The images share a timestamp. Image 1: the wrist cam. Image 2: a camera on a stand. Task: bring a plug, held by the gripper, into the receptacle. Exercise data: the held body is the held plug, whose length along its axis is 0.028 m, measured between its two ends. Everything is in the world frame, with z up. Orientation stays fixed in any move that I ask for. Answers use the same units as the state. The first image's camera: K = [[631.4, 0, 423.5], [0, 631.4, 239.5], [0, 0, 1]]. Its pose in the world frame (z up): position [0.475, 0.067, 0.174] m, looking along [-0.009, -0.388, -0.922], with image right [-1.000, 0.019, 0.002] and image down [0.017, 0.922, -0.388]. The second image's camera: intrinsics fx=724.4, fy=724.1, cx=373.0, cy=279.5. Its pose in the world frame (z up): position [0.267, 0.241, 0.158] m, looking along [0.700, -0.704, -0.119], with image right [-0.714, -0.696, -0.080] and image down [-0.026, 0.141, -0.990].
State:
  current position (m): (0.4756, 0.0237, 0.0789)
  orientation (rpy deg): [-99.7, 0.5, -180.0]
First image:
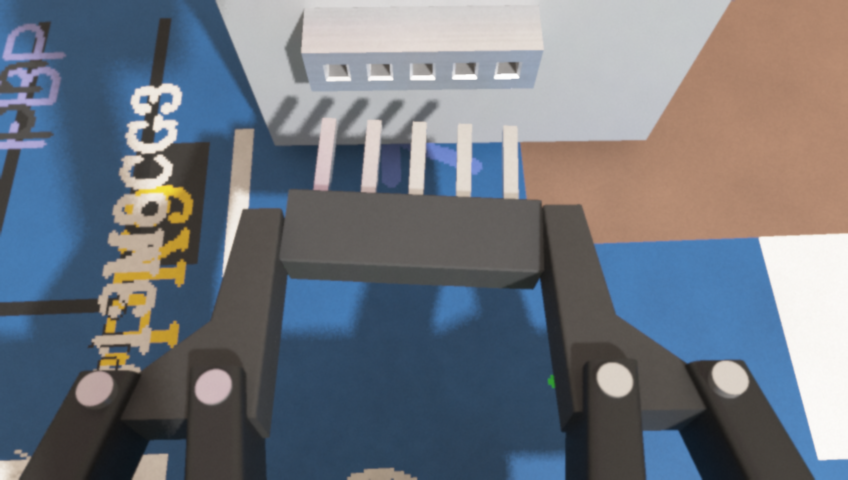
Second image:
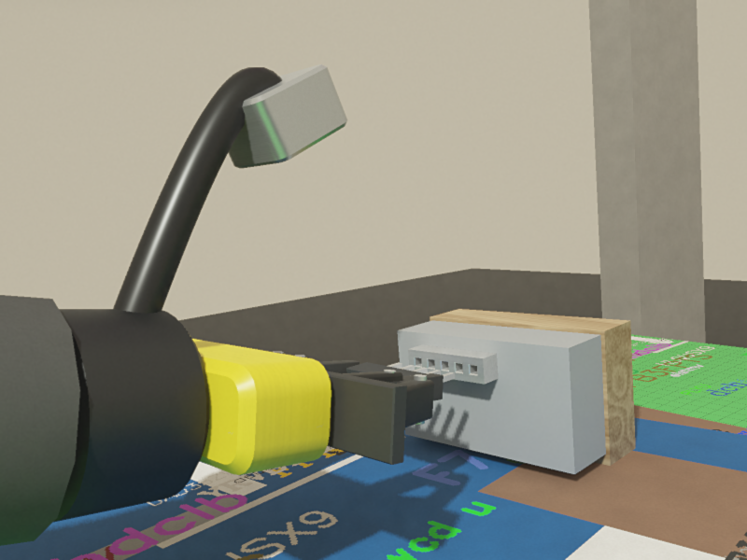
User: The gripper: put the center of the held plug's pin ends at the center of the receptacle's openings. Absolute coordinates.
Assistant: (0.4748, 0.0113, 0.0781)
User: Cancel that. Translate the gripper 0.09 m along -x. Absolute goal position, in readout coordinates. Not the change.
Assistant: (0.3856, 0.0237, 0.0789)
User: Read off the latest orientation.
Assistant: [-99.7, 0.5, -180.0]
